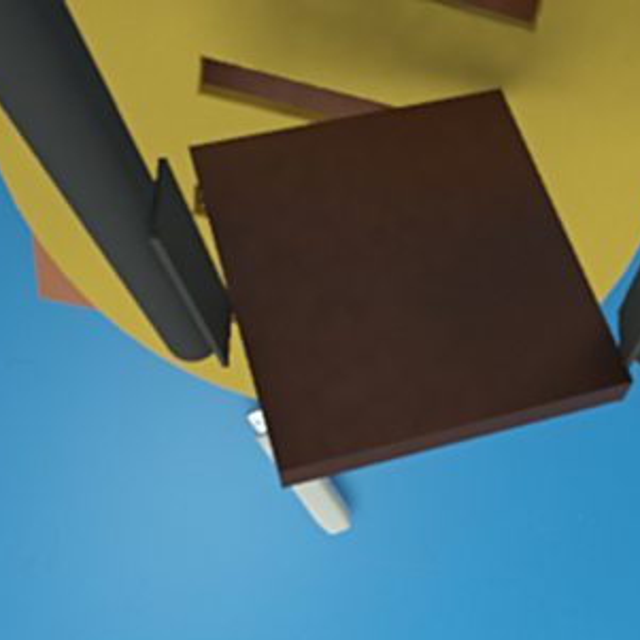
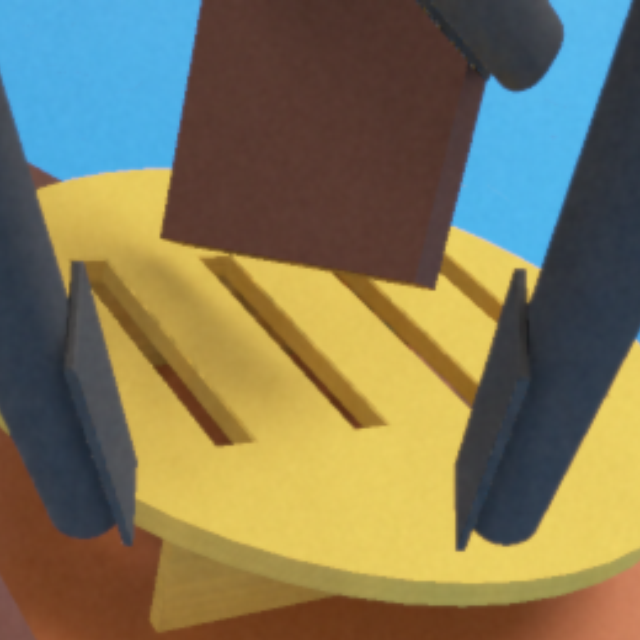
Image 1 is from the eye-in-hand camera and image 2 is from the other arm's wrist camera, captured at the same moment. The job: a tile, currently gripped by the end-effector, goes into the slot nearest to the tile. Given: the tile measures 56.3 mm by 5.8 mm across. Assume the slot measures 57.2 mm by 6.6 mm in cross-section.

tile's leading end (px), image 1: (349, 128)
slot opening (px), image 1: (351, 113)
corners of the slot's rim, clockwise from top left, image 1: (199, 55), (500, 134), (490, 166), (198, 92)
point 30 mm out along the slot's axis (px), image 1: (339, 193)
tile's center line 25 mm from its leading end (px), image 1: (390, 239)
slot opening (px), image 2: (286, 333)
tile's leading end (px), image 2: (287, 263)
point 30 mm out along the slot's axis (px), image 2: (327, 157)
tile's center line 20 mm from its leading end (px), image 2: (314, 131)
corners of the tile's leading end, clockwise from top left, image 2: (159, 238), (414, 283), (435, 291), (182, 245)
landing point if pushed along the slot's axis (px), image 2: (271, 335)
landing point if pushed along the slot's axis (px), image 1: (354, 96)

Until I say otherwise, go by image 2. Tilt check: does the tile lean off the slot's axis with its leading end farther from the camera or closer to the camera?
closer

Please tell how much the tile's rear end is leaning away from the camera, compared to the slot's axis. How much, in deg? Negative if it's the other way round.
27

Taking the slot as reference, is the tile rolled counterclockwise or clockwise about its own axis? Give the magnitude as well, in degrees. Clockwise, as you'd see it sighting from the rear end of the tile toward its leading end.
13° counterclockwise

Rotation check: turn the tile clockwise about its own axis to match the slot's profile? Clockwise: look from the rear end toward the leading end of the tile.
yes

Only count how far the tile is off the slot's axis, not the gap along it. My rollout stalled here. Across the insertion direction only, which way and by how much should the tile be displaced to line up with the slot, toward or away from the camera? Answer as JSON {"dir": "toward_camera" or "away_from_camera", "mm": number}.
{"dir": "away_from_camera", "mm": 2.0}

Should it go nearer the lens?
No
